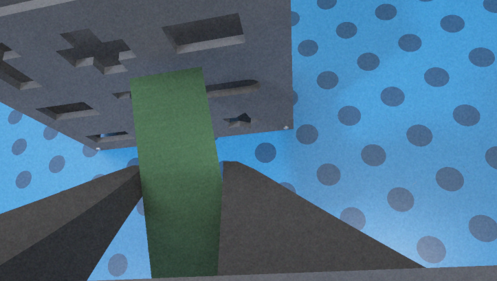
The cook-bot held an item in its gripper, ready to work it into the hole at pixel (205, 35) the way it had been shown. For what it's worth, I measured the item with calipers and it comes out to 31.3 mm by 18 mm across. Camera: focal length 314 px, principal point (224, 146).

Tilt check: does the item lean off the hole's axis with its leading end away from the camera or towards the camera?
Towards
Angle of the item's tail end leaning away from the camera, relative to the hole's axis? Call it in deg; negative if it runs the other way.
+3
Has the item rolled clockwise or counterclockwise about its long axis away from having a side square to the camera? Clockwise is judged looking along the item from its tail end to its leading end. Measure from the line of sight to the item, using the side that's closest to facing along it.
Counterclockwise
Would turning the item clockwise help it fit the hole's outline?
No.
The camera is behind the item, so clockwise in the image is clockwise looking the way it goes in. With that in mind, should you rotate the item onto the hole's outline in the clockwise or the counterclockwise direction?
Rotate it in the counterclockwise direction.
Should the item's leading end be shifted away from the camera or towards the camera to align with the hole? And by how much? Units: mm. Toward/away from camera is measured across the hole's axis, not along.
17.1 mm towards
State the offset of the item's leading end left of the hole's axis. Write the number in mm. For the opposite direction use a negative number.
+15.5
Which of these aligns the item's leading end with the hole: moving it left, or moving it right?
Right
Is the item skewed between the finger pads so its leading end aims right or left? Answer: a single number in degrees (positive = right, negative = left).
-8
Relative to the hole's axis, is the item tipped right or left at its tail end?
Right
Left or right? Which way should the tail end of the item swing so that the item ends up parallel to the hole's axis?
Left
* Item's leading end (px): (169, 82)
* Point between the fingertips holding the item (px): (185, 174)
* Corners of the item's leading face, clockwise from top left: (129, 78), (201, 66), (204, 85), (140, 96)
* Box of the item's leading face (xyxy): [129, 66, 204, 96]
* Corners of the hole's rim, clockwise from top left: (160, 27), (238, 12), (245, 42), (177, 54)
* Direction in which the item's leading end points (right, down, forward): [-0.18, -0.95, 0.26]
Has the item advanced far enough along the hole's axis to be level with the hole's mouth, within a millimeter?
No
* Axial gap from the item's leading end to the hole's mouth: 12.9 mm
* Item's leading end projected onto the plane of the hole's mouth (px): (170, 57)
